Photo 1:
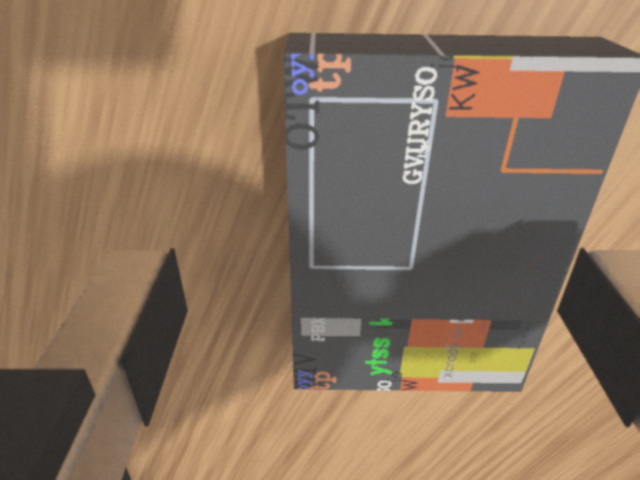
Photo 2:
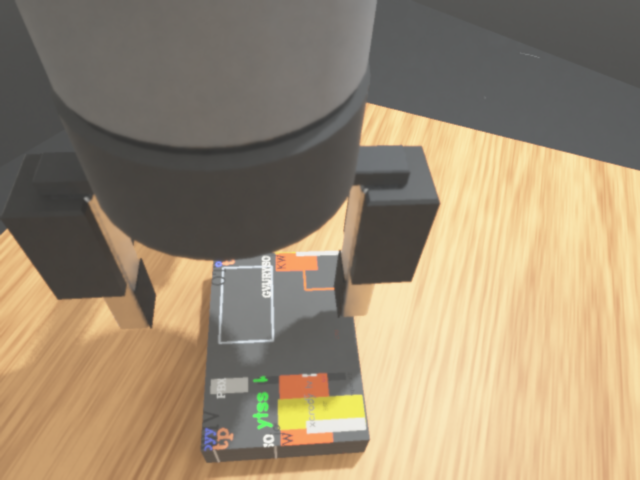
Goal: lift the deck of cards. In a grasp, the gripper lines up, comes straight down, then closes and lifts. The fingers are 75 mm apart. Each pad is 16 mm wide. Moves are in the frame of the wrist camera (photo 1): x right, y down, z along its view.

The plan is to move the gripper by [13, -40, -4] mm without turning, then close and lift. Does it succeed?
Yes.
